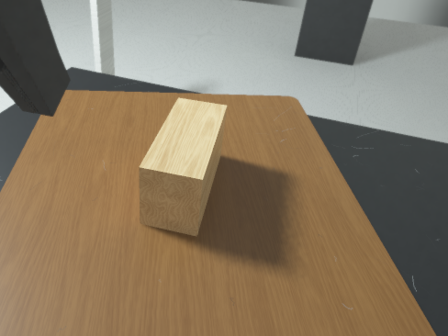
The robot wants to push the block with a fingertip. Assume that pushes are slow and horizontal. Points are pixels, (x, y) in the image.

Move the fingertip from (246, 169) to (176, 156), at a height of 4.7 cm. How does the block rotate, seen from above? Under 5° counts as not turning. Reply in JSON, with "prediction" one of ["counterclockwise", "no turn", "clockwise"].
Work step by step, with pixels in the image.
In the image, it goes mostly left.
The center of mass is at (186, 160). Projected to the push's height, it's at (187, 144).
The push's line passes below the center of mass.
Pushing left, below the center of mass, turns it clockwise.
Answer: {"prediction": "clockwise"}
